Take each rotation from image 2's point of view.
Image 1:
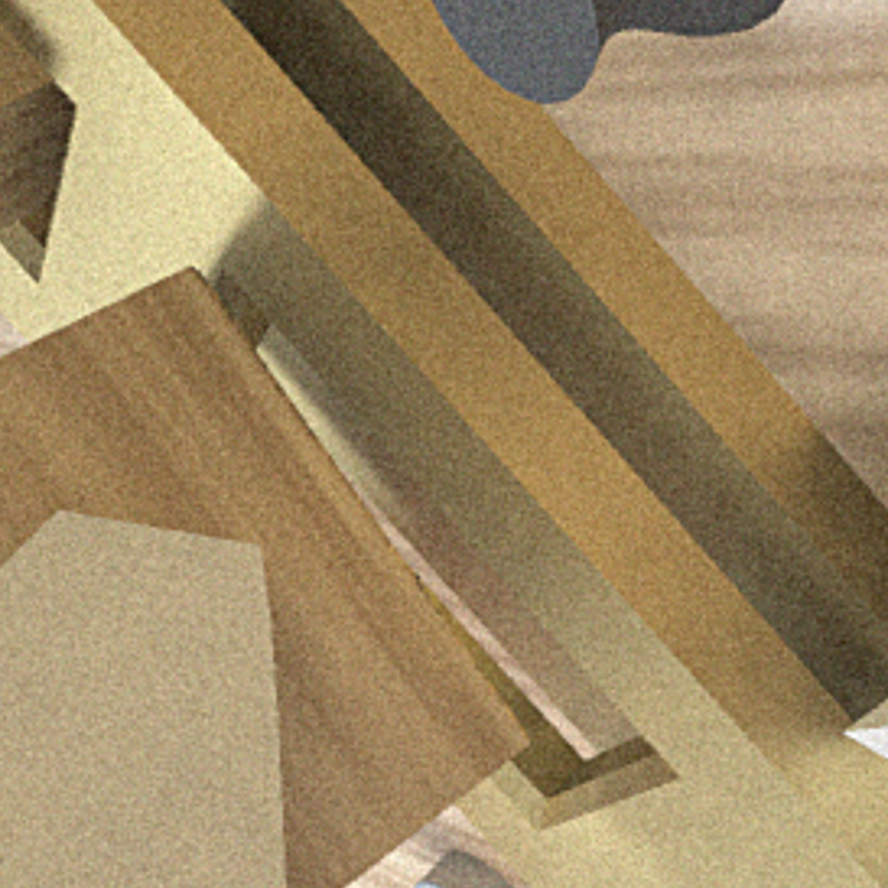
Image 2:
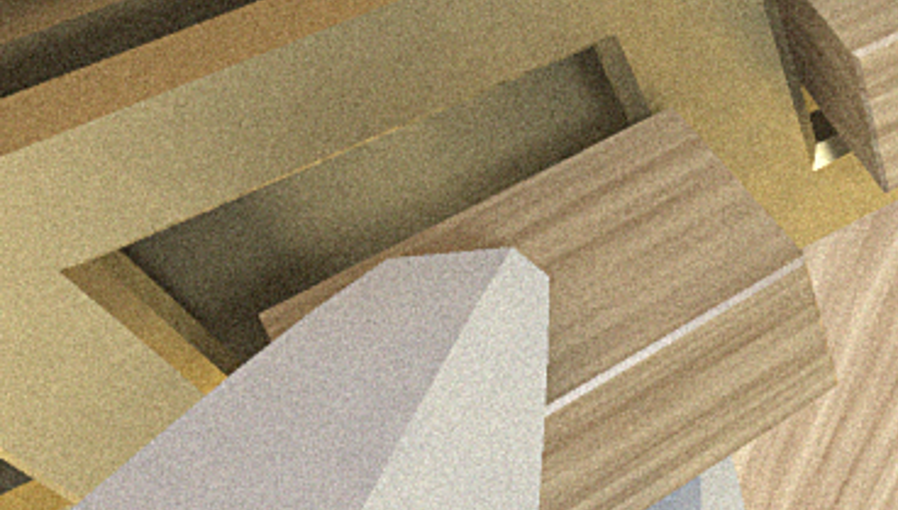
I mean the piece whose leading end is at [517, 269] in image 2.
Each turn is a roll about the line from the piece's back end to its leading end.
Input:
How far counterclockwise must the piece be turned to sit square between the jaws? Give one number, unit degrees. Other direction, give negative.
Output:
16
